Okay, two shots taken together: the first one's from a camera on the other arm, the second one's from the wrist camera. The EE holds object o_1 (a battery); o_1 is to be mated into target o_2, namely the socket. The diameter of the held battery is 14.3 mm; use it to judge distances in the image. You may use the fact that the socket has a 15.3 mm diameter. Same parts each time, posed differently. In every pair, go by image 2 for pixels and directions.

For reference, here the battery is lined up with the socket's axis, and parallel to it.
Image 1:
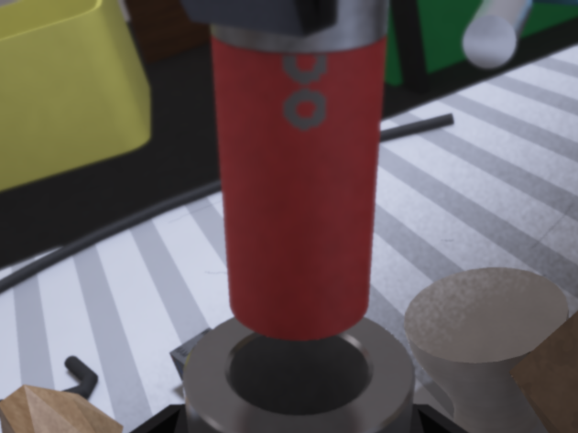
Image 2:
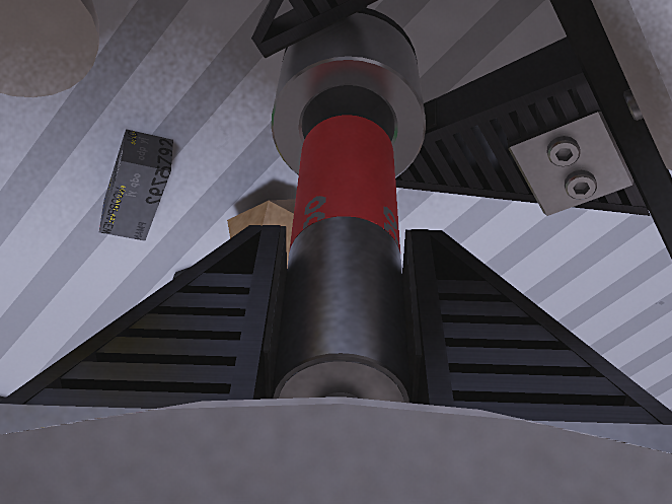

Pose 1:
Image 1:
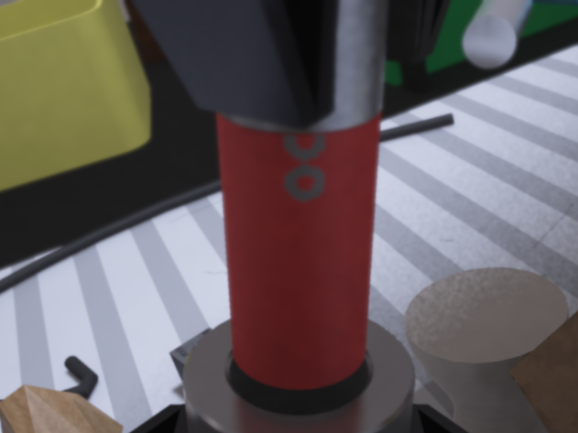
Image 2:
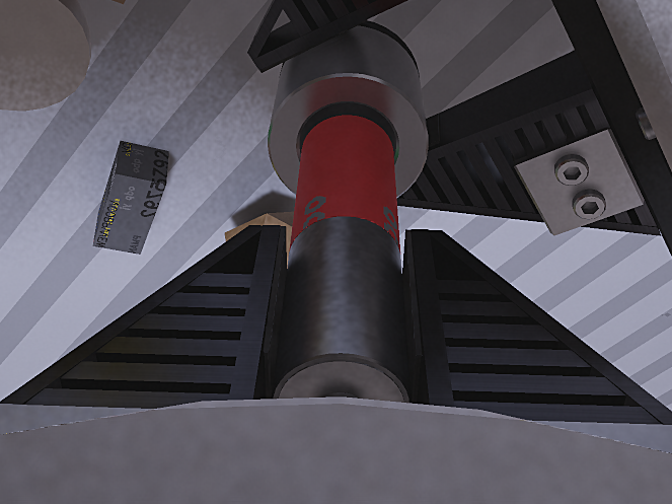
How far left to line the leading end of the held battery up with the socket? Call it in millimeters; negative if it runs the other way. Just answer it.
0.0

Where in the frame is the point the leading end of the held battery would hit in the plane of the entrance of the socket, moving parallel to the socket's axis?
x=347, y=147

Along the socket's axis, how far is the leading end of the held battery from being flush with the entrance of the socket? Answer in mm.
2.2 mm

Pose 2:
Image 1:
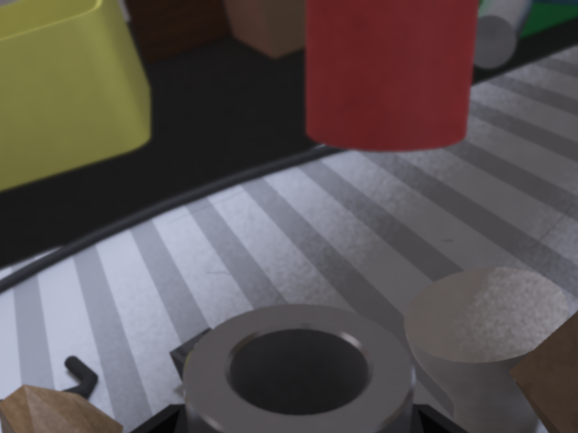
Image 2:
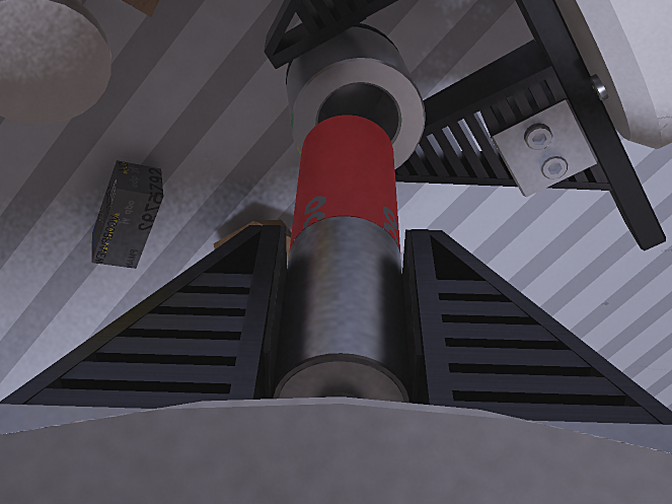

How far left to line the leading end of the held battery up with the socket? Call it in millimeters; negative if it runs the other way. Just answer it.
-3.3

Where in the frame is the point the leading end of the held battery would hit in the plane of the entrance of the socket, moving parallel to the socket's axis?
x=332, y=93

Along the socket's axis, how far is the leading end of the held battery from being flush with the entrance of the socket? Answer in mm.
25.4 mm

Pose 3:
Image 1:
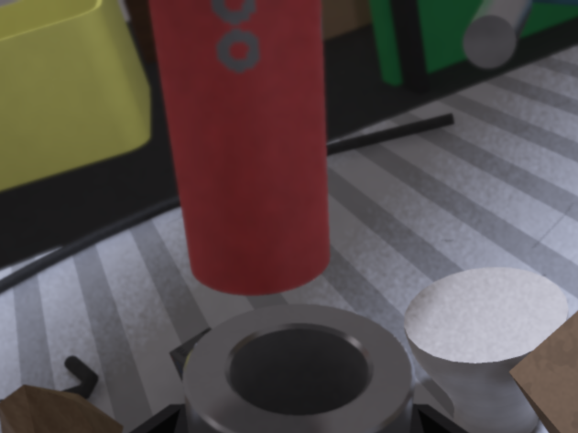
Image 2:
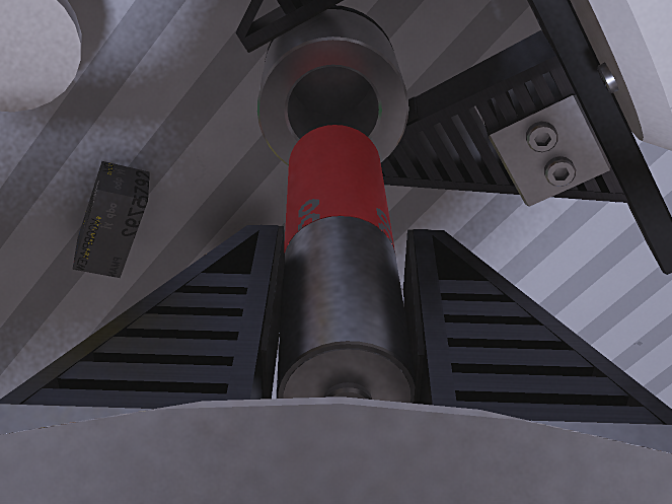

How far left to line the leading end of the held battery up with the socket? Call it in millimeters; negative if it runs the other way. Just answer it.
-0.3

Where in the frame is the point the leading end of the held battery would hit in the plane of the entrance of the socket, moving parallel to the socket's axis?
x=332, y=136

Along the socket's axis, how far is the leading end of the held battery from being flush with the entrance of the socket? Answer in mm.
11.6 mm

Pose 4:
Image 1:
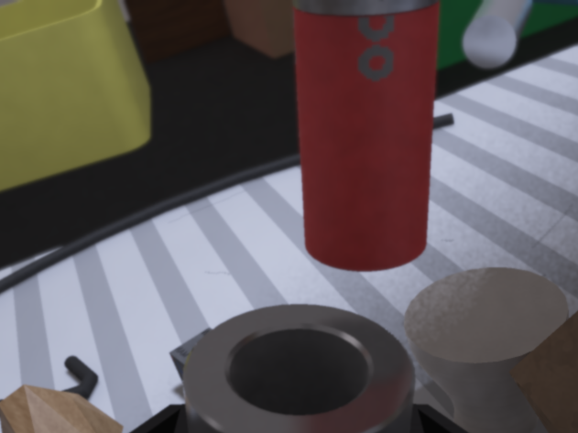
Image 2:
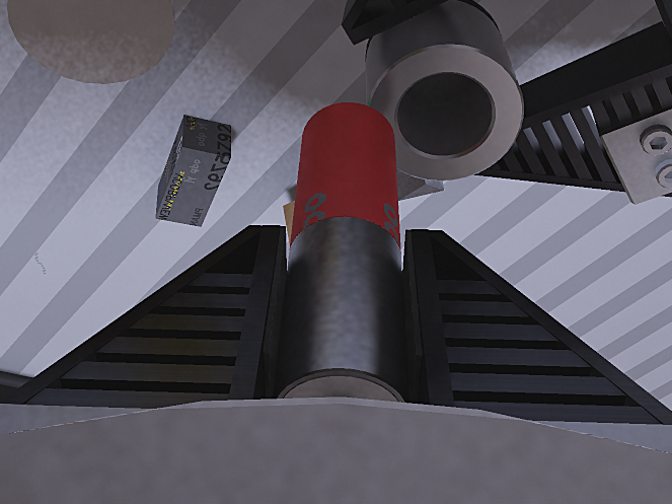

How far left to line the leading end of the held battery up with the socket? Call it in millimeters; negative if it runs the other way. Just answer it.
-15.4

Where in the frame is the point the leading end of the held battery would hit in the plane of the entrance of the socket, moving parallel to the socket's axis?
x=349, y=115

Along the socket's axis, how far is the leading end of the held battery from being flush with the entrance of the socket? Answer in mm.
7.7 mm

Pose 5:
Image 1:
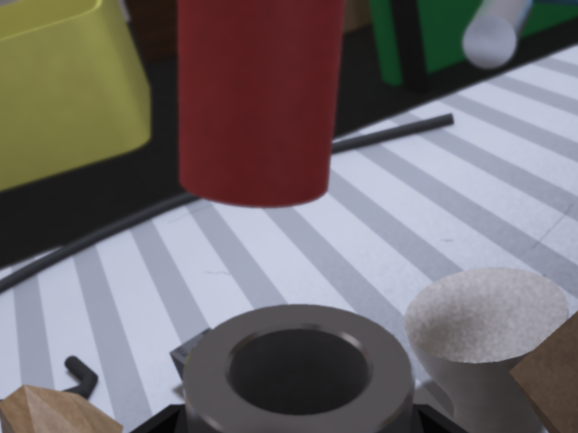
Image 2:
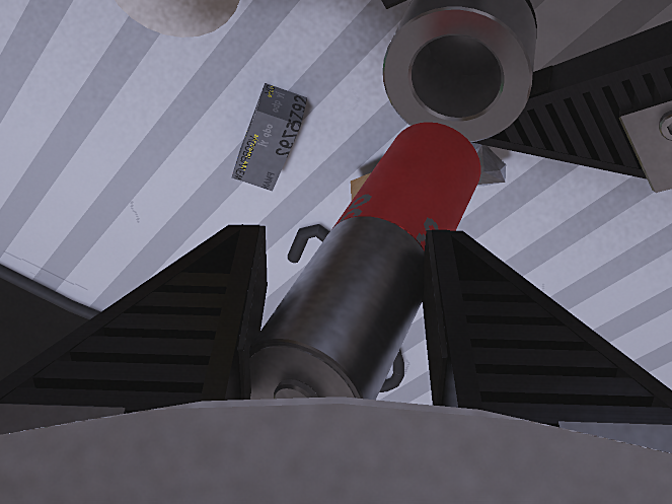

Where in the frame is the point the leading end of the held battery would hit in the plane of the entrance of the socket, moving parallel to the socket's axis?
x=451, y=105

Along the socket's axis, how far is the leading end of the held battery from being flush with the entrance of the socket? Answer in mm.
19.8 mm
